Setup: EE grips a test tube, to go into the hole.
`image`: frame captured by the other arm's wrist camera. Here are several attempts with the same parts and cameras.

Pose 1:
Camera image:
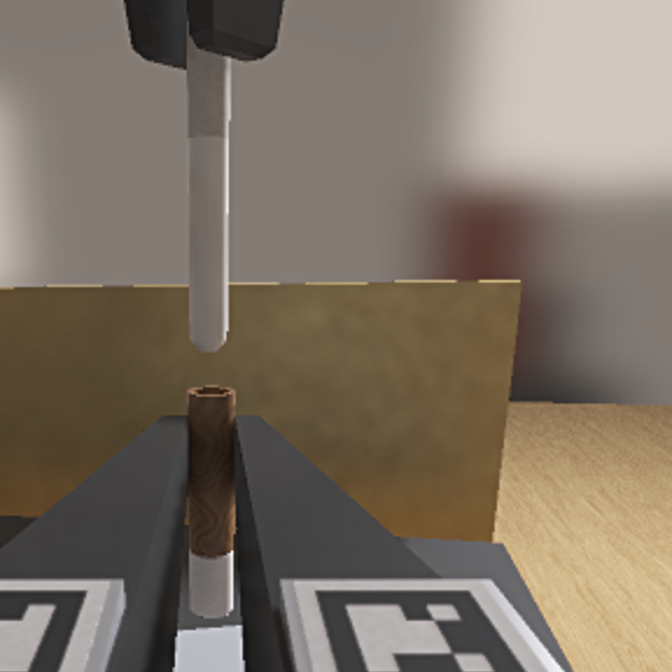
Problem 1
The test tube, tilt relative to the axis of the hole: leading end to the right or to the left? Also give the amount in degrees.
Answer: 0°
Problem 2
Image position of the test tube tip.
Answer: [208, 351]
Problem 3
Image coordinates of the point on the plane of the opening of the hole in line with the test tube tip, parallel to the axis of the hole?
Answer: [208, 393]
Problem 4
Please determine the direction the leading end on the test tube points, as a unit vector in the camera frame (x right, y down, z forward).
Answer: [0.00, 0.94, 0.33]

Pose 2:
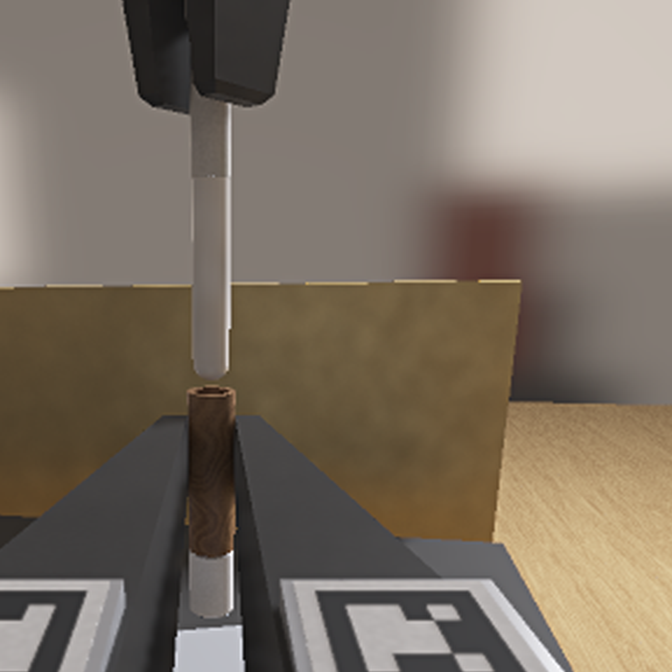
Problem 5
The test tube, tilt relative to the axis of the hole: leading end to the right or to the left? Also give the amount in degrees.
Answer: 0°
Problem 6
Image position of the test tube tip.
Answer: [211, 379]
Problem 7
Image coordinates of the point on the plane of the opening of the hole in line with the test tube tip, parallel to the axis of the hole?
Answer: [211, 391]
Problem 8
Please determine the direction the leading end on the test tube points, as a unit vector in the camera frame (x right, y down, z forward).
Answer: [0.00, 0.96, 0.29]
